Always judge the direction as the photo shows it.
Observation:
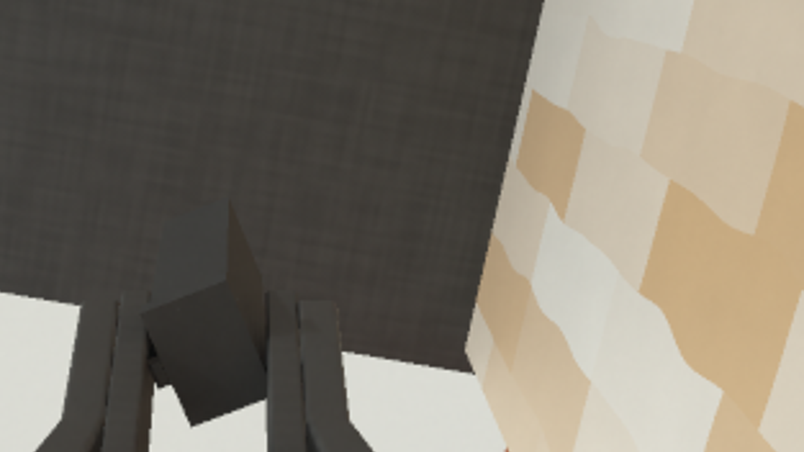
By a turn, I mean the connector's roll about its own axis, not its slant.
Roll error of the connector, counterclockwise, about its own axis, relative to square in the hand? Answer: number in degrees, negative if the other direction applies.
22.1
